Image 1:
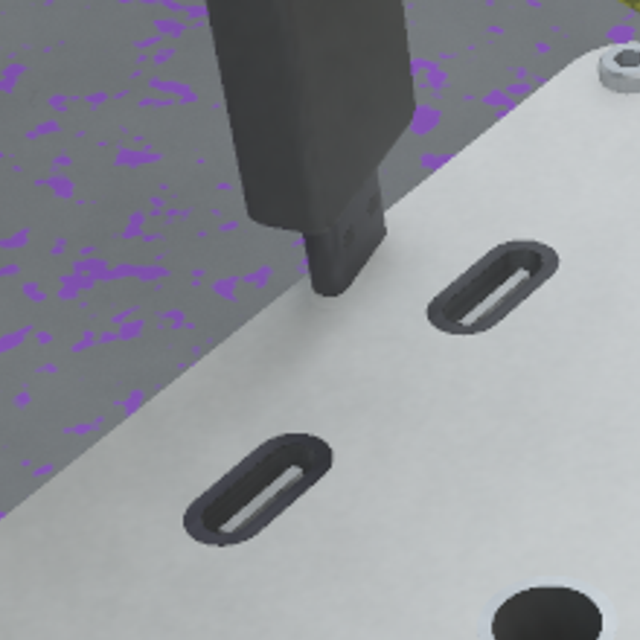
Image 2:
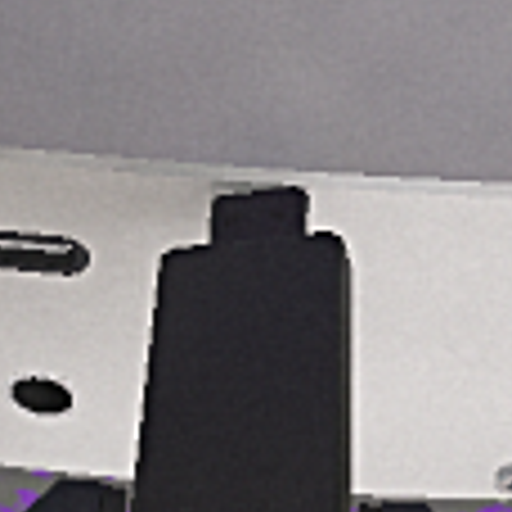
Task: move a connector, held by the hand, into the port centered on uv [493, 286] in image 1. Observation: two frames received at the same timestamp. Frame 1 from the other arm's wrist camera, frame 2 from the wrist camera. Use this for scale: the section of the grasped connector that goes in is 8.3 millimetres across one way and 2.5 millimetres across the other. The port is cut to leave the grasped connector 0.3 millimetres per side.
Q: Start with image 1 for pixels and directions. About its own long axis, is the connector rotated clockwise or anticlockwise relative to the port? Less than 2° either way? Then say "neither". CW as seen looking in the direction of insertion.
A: Anticlockwise

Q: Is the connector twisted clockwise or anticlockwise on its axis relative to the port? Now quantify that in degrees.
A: 15.1° anticlockwise

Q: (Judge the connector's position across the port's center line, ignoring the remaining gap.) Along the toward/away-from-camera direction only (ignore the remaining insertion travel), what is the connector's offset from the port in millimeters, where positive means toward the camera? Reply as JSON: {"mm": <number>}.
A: {"mm": -4.2}

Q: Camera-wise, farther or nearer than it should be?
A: Farther

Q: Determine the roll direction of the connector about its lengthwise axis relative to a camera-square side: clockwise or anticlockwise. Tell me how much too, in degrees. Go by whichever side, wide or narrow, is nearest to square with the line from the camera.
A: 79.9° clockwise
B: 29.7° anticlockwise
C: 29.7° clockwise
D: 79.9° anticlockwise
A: C
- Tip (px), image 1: (350, 262)
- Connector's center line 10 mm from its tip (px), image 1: (328, 124)
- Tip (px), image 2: (260, 199)
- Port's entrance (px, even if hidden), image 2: (289, 274)
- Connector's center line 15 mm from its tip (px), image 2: (251, 338)
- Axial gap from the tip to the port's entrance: 0.2 mm
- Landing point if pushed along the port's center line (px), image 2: (260, 197)
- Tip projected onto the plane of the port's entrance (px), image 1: (350, 264)
